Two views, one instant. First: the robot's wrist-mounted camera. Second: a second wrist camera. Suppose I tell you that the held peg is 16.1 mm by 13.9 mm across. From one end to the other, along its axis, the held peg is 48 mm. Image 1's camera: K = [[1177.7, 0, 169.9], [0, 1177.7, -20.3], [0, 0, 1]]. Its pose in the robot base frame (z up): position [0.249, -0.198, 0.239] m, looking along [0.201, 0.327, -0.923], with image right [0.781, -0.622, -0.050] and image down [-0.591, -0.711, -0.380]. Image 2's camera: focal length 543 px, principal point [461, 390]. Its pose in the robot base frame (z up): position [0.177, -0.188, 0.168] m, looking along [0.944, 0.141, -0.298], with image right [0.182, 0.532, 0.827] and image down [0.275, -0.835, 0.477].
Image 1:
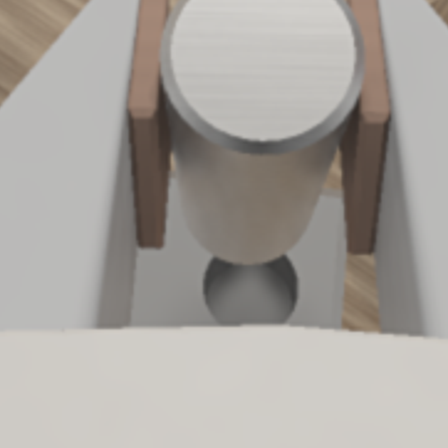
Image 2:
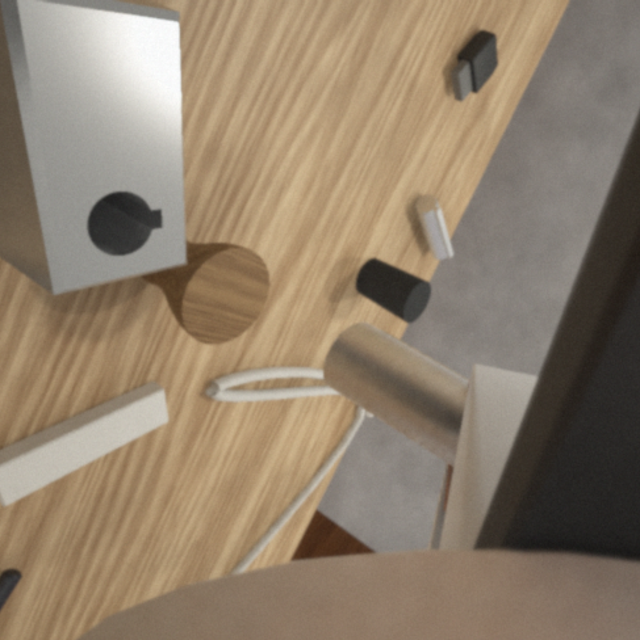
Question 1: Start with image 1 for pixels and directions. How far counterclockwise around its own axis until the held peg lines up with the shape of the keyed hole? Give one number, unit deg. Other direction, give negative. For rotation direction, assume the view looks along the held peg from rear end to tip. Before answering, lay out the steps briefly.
Across its tip, its midline runs from [188, 196] to [305, 199]
Matched to the keyed hole, that would run from [188, 191] to [305, 205]
So it's rolled about 5° counterclockwise
So: -5

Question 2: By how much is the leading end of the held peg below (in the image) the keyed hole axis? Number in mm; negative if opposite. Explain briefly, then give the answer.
Tip at [246, 198], keyed hole at [250, 286]
Gap along the axis ≈ 65.8 mm
Pushed straight in, it lands at [242, 286]
Its miss has a component of 0.4 px up in the image
Scale that way ≈ 6.57 px/mm
Offset = 0.4 / 6.57 = 0.1 mm
So: -0.1

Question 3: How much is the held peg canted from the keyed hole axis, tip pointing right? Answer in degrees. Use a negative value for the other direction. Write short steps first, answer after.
Tip at [246, 198]
30 mm back along its center line: [255, 121]
If it were straight, that would be at [250, 120]
The difference has a component of 4.8 px right
At about 12.39 px/mm, that's 4.8 / 12.39 = 0.4 mm
Its rear end leans asin(0.4 / 30) = 1° that way, so its tip points left
So: -1

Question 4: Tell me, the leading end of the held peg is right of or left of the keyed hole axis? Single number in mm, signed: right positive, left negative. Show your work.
Tip at [246, 198], keyed hole at [250, 286]
Gap along the axis ≈ 65.8 mm
Pushed straight in, it lands at [242, 286]
Its miss has a component of 8.3 px left
Scale that way ≈ 6.42 px/mm
Offset = 8.3 / 6.42 = 1.3 mm
So: -1.3
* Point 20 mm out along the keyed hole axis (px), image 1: [252, 266]
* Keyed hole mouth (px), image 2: [121, 224]
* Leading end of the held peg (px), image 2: [346, 353]
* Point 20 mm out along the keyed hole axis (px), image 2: [182, 260]
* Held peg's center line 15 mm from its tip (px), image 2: [410, 392]
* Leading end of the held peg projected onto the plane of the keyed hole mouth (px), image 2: [120, 218]
